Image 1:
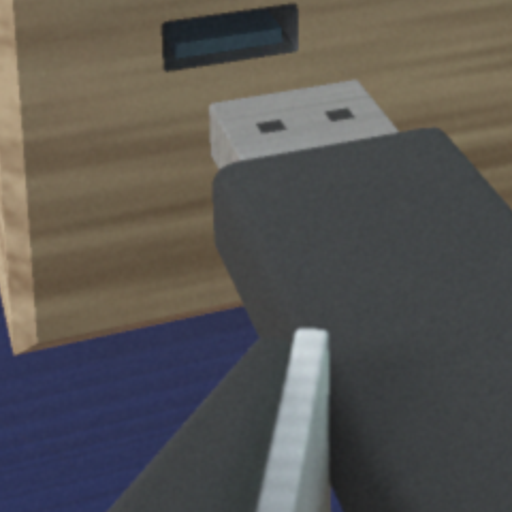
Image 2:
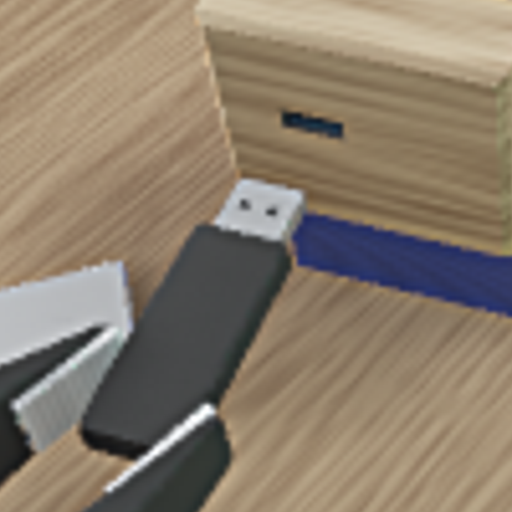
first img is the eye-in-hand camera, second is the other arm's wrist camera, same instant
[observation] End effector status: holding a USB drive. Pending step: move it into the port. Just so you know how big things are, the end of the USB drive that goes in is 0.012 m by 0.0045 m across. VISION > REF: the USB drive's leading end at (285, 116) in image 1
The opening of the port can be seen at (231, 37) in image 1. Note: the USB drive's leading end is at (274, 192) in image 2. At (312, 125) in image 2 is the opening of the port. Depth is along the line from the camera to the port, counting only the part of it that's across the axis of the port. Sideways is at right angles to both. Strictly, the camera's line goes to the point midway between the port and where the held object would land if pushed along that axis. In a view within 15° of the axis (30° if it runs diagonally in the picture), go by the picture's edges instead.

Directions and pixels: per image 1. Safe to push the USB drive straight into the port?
Yes. It's lined up and straight, so slide it straight in.
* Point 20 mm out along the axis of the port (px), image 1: (296, 132)
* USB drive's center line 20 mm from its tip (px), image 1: (368, 241)
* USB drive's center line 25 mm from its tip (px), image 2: (211, 303)
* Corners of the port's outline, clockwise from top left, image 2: (279, 109), (342, 122), (344, 140), (283, 127)
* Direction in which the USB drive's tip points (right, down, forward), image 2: [0.28, -0.71, 0.65]
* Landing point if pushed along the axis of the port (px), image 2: (312, 125)
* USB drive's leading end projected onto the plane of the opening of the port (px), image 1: (231, 37)
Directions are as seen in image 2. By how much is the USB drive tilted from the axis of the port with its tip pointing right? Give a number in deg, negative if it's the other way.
0
